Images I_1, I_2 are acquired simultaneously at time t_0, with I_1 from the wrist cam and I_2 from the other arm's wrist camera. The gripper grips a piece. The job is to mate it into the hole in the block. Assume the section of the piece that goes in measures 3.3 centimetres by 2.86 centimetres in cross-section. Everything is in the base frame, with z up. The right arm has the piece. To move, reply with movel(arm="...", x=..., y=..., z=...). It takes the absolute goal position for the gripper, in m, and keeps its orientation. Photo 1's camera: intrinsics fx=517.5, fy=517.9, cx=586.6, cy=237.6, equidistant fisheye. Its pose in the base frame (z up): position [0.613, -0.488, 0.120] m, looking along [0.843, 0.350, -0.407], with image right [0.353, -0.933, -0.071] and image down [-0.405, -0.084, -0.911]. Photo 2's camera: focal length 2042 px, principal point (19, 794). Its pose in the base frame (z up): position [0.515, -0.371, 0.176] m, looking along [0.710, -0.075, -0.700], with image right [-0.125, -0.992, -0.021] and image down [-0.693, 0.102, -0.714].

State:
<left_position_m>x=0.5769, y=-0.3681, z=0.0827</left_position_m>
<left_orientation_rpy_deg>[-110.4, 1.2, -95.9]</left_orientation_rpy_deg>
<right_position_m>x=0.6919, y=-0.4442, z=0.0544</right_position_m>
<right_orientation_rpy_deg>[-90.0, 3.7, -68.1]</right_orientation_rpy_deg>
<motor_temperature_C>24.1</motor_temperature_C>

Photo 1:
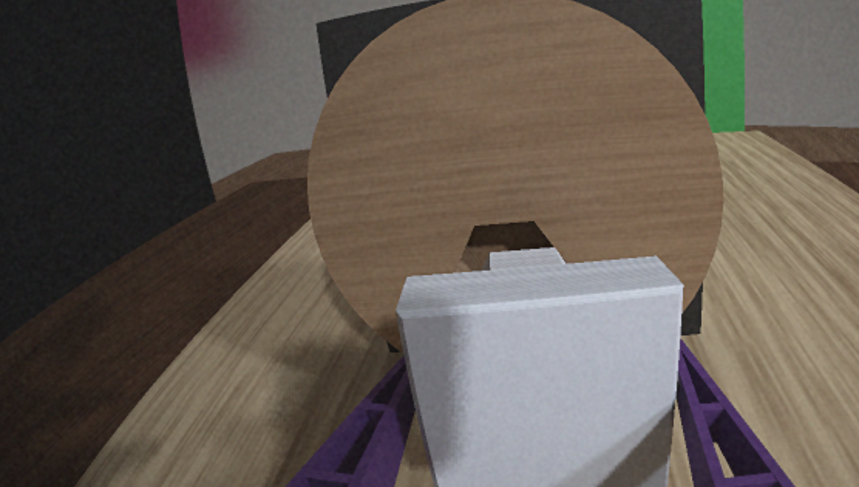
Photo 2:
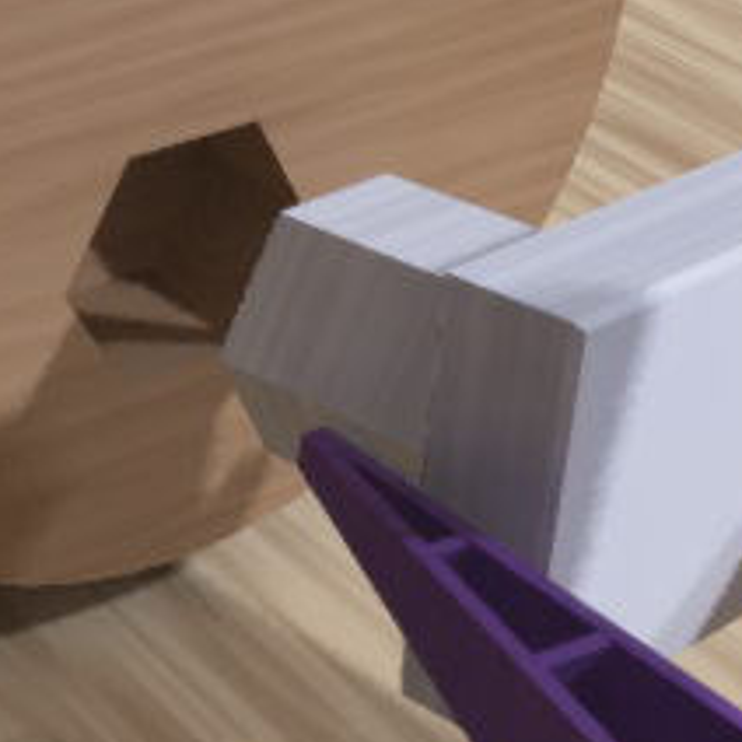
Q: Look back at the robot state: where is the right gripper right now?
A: x=0.6919, y=-0.4442, z=0.0544

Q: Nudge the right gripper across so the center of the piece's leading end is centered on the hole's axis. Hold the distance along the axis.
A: movel(arm="right", x=0.6897, y=-0.4387, z=0.0544)

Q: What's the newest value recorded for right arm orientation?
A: [-90.0, 3.7, -68.1]
